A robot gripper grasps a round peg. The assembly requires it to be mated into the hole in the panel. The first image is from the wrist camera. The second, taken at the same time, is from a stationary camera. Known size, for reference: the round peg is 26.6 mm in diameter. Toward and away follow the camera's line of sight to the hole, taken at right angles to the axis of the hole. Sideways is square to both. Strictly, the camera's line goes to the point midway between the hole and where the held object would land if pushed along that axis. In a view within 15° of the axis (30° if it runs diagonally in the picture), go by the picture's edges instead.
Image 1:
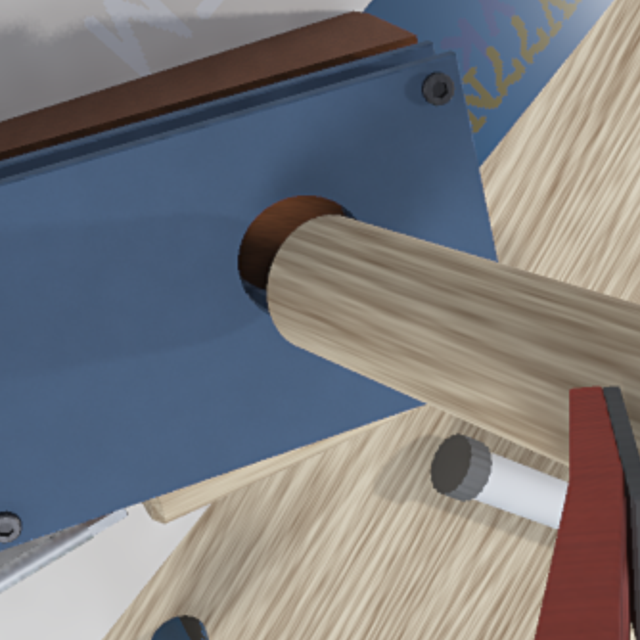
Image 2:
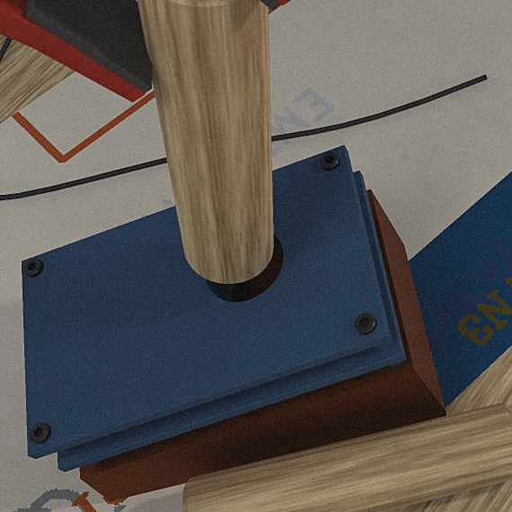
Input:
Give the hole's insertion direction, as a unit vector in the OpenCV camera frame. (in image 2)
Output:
[0.24, 0.39, 0.89]
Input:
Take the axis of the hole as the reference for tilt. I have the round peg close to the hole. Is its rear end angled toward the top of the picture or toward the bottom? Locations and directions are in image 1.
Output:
Top
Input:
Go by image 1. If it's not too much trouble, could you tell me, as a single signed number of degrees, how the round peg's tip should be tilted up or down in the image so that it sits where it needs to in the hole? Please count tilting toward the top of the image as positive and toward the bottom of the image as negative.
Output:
+2°
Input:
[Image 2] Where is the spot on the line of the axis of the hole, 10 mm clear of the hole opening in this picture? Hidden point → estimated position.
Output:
[229, 248]
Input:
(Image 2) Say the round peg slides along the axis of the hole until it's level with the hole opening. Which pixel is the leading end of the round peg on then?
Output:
[245, 265]
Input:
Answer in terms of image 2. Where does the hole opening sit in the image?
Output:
[243, 263]
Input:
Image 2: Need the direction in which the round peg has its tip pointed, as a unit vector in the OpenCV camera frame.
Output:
[-0.16, 0.43, 0.89]
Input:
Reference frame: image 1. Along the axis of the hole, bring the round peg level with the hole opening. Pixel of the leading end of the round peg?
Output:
[307, 263]
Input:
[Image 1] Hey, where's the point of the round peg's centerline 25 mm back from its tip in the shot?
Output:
[400, 311]
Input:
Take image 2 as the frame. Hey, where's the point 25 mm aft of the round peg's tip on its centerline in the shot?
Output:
[224, 202]
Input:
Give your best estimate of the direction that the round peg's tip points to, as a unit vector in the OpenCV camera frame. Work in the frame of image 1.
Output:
[-0.65, -0.25, 0.71]
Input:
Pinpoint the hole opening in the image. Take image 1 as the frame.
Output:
[304, 260]
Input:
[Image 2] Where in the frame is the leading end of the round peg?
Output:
[229, 249]
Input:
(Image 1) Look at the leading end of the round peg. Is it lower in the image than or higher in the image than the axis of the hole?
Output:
lower
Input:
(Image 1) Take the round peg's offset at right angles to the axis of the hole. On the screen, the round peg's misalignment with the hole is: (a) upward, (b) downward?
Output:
(b) downward
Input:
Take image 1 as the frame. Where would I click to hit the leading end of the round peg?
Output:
[319, 280]
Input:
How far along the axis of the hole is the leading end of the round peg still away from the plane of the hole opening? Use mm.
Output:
11 mm
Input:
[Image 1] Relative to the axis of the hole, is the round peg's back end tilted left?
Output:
no
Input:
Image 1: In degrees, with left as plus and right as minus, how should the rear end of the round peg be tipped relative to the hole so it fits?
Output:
+23°
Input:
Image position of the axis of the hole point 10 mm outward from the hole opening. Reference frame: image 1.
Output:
[314, 275]
